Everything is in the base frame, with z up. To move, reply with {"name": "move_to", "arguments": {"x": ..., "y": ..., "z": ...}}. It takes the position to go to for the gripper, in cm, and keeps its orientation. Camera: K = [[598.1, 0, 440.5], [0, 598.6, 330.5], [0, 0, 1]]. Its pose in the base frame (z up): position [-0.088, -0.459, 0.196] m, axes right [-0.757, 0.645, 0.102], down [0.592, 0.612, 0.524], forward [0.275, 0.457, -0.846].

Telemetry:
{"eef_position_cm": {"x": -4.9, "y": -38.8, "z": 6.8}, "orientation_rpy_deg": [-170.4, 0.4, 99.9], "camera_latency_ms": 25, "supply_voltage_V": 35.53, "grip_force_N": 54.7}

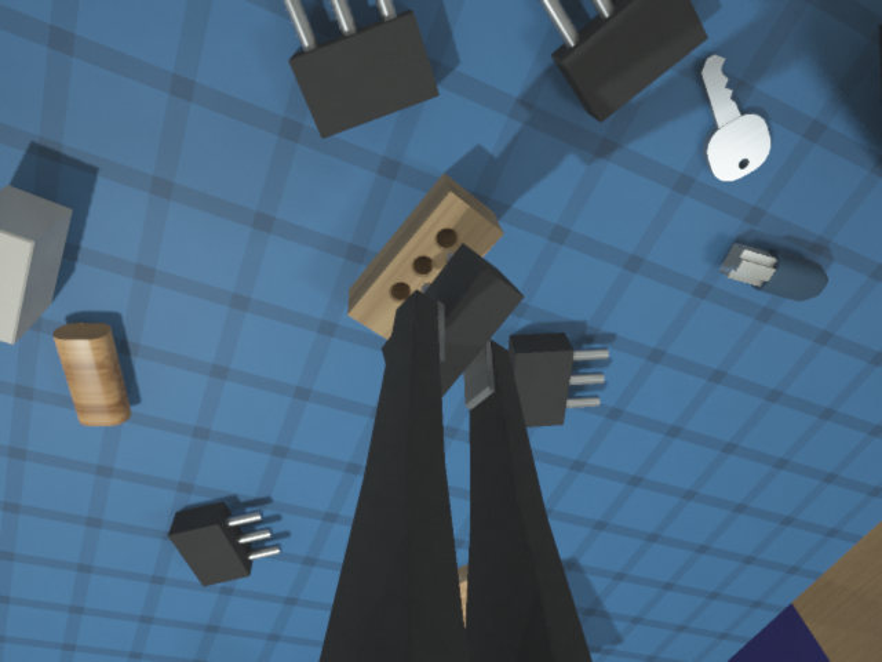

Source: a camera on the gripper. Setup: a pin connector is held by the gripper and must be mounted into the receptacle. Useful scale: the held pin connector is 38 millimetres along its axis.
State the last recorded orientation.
[-170.4, 0.4, 99.9]

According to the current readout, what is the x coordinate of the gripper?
-4.9

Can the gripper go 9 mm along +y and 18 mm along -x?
{"name": "move_to", "arguments": {"x": -6.7, "y": -37.9, "z": 6.8}}
